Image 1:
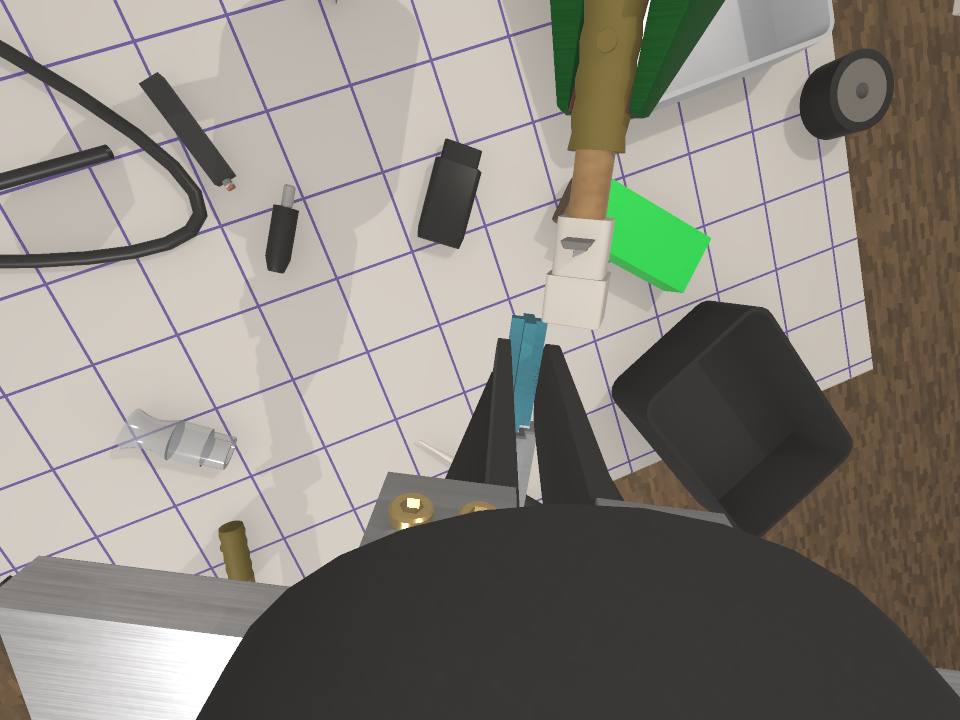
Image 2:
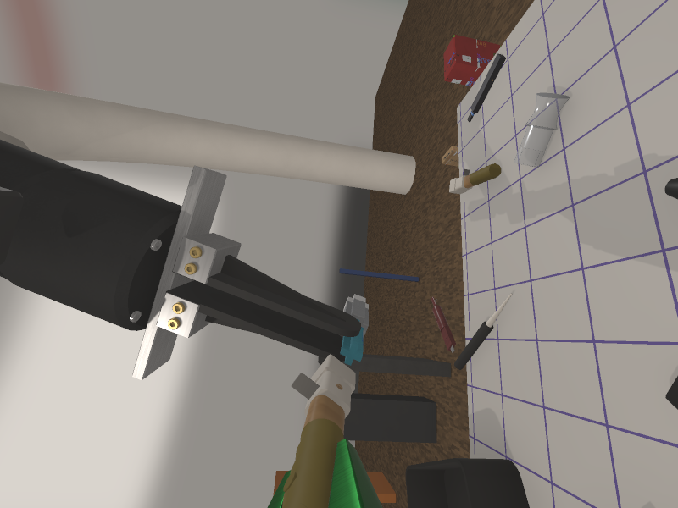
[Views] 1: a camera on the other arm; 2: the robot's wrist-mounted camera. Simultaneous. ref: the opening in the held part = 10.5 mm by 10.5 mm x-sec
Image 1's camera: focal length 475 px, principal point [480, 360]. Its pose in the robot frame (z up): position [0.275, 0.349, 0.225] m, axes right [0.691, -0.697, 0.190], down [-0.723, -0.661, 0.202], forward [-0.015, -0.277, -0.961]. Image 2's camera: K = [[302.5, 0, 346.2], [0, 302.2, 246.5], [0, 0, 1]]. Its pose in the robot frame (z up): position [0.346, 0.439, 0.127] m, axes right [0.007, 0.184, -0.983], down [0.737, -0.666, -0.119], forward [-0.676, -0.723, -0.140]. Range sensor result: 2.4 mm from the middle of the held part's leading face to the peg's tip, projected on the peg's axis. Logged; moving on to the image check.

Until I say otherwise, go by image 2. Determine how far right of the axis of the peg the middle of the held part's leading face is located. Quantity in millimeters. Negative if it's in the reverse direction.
-6.5
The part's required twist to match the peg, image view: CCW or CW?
CCW
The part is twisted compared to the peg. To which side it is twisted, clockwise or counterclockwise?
Clockwise
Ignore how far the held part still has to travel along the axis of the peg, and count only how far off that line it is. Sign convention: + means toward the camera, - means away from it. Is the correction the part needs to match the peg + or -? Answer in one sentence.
The correction is +.
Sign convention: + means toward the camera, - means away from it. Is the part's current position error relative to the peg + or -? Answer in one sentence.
The error is -.
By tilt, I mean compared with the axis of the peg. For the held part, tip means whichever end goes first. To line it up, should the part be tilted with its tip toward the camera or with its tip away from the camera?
Tilt it 3° with its tip toward the camera.
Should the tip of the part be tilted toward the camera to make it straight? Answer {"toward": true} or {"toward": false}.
{"toward": true}
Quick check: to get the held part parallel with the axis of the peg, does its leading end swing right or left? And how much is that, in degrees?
1 deg right
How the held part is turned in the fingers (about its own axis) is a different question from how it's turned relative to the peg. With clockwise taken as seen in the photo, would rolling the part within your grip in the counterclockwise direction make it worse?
Yes
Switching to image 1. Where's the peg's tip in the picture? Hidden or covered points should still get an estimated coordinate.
[529, 318]
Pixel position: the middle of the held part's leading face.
[573, 319]
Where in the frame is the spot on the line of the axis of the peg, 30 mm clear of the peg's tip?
[548, 203]
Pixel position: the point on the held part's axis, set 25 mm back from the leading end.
[586, 221]
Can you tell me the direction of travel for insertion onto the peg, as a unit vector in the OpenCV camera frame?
[-0.12, 0.92, 0.36]
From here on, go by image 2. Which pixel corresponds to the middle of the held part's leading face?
[333, 375]
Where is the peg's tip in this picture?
[351, 354]
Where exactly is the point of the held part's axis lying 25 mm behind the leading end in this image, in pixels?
[327, 409]
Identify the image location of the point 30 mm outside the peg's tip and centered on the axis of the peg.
[347, 395]
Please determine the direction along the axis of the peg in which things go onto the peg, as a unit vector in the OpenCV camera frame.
[0.06, -0.11, 0.99]
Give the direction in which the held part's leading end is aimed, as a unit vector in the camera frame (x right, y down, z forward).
[0.04, -0.06, 1.00]
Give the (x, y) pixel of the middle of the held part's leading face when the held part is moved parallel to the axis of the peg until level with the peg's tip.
[333, 372]
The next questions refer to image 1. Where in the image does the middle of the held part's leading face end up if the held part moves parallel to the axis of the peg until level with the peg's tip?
[571, 328]
